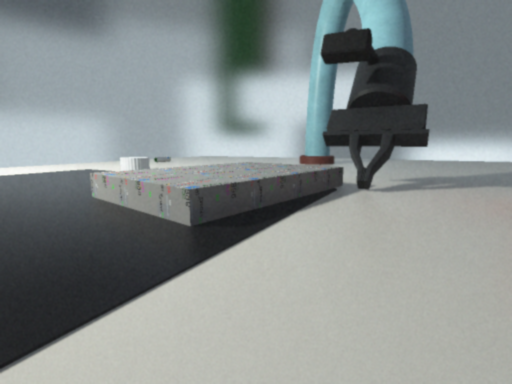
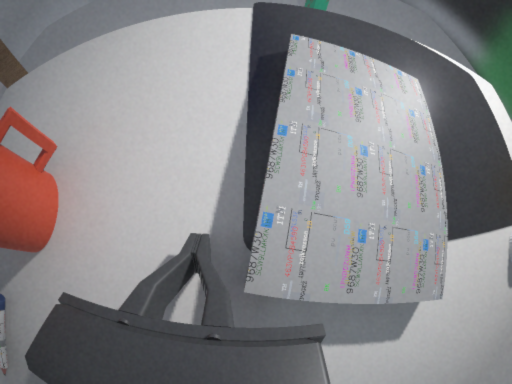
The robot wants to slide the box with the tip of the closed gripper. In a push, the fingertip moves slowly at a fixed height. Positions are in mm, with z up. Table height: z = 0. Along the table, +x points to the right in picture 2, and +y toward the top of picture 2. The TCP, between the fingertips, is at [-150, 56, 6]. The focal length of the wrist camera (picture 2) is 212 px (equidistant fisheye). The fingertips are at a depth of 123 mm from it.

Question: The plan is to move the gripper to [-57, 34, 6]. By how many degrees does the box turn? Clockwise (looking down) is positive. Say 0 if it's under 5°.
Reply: -25
